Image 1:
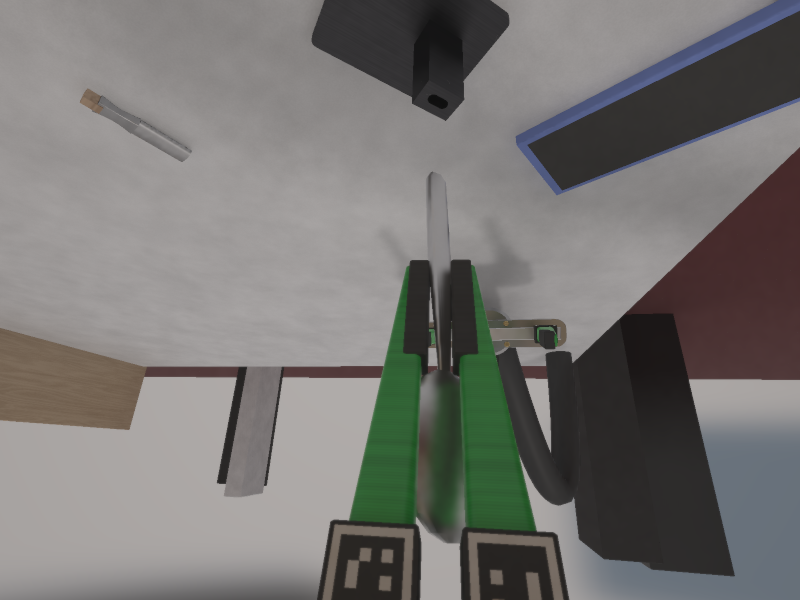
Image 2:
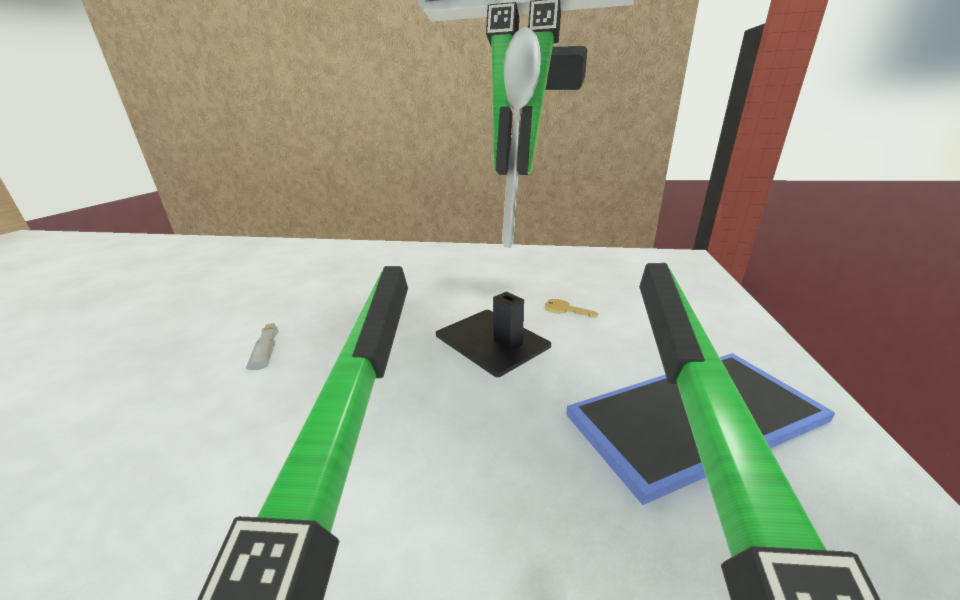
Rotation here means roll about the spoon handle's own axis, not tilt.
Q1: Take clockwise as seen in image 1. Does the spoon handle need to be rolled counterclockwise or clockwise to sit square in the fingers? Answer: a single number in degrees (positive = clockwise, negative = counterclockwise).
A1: -29

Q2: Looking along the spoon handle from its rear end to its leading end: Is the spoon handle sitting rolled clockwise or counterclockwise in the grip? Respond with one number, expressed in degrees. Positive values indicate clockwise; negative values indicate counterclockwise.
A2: 29

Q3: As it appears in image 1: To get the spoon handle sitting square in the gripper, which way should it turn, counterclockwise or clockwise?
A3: counterclockwise

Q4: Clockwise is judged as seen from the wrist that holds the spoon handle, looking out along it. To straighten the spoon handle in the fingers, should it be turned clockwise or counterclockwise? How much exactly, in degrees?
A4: counterclockwise, 29°
